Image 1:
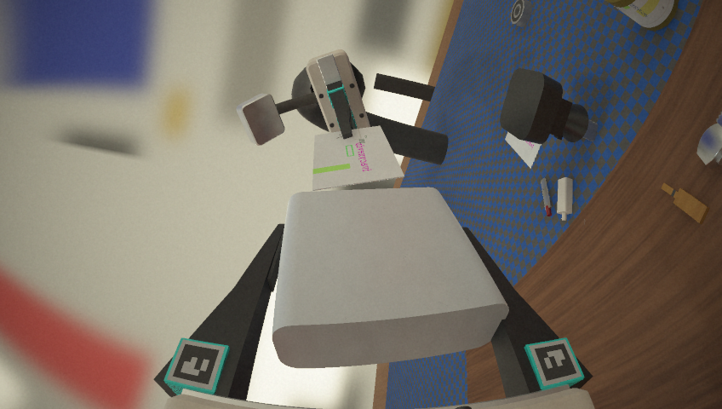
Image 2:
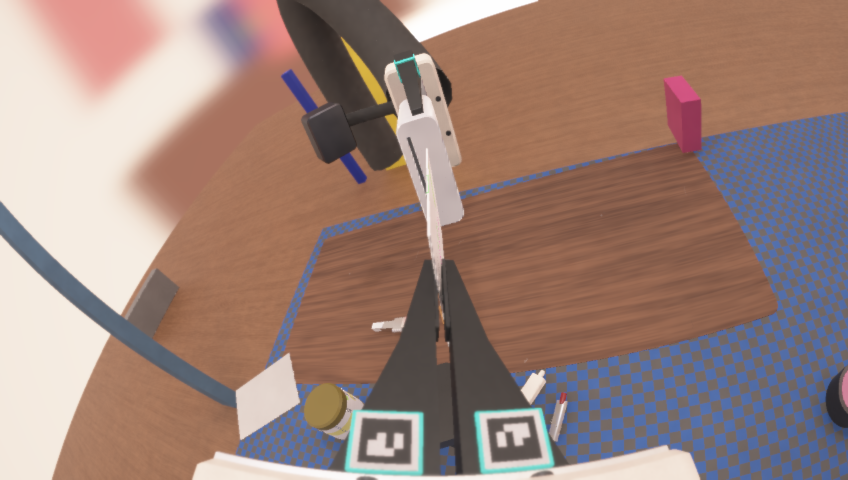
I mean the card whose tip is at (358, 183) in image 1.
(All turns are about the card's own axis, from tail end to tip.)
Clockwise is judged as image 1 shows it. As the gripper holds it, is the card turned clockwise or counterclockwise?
Clockwise
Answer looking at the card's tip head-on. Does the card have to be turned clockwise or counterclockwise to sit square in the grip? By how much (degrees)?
Counterclockwise, 11 degrees
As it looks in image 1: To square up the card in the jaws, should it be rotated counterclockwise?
Yes
